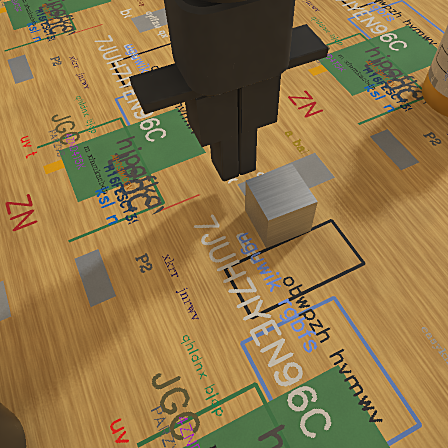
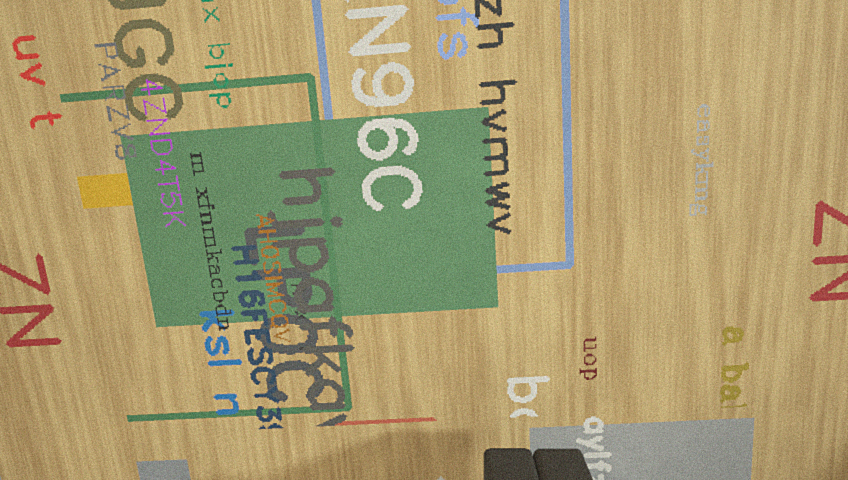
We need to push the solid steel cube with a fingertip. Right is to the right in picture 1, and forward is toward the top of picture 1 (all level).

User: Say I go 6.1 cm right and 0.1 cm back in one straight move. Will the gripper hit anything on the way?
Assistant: Yes.
